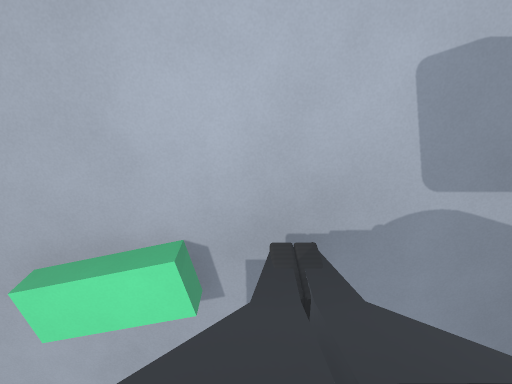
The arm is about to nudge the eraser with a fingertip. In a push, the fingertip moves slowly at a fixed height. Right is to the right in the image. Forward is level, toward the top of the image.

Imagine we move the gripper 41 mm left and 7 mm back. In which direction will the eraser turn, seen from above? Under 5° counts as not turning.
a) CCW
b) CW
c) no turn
c
